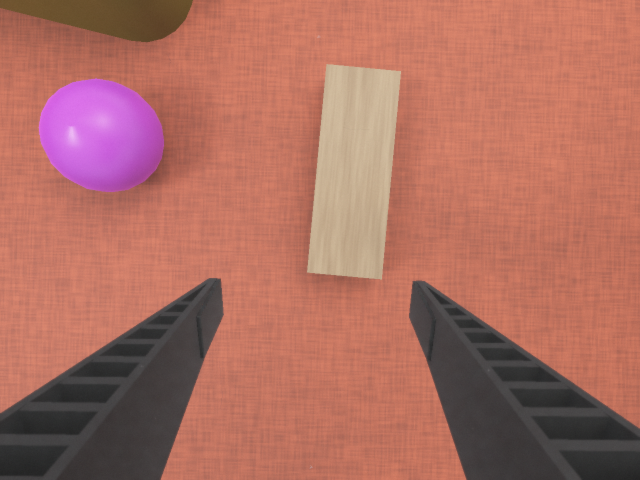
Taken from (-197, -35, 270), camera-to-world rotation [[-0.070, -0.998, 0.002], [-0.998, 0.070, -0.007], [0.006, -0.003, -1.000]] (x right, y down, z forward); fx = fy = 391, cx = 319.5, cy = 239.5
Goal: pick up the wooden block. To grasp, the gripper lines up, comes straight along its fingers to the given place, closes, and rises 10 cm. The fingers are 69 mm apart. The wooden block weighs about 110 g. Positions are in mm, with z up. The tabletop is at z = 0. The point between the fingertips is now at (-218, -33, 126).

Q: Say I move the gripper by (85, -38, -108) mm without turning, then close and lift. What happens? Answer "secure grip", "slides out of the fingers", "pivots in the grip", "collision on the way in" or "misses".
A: secure grip

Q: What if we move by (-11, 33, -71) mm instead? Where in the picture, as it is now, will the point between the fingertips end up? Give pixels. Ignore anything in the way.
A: (258, 303)

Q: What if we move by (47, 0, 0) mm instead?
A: (307, 169)

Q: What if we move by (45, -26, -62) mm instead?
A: (360, 192)

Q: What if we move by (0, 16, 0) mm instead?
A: (272, 301)

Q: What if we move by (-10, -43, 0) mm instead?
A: (435, 317)

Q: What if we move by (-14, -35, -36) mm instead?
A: (394, 312)

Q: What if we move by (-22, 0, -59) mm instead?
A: (319, 323)

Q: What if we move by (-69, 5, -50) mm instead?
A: (316, 423)
